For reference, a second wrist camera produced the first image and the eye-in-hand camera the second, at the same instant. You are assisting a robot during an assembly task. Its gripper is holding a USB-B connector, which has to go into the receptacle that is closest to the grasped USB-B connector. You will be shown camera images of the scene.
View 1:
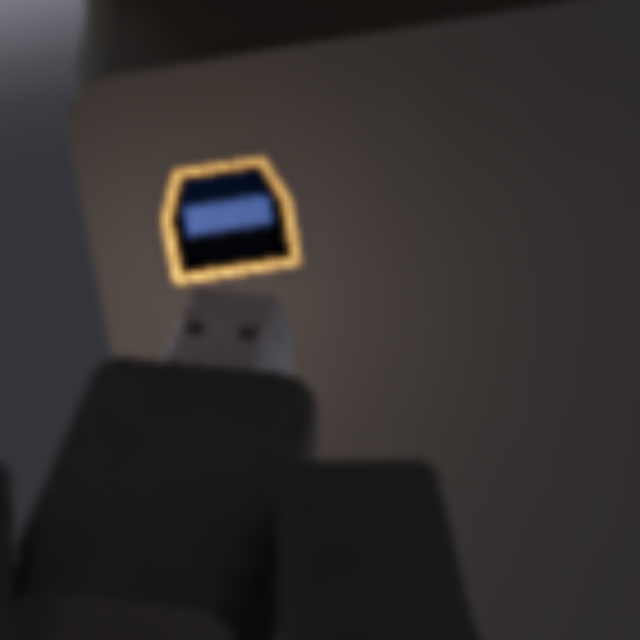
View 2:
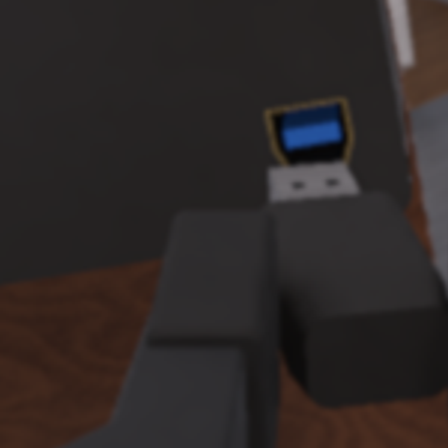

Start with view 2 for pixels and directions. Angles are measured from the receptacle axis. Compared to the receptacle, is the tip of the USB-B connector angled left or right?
Left.
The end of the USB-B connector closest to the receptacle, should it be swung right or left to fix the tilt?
It should be swung right.
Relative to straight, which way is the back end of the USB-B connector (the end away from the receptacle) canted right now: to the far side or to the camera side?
Camera side
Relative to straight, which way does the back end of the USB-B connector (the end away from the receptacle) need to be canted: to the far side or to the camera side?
Far side
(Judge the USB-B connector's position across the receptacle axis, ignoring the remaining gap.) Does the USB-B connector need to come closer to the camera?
No.
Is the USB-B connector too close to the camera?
Yes.
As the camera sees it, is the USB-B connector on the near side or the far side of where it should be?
the near side
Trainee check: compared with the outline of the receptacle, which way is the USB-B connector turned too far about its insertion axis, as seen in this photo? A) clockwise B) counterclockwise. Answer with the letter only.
A
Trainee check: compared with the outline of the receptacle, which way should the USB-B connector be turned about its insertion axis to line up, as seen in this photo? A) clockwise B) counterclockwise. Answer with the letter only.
B
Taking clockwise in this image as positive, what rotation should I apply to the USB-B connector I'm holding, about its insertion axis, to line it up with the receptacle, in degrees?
-10°
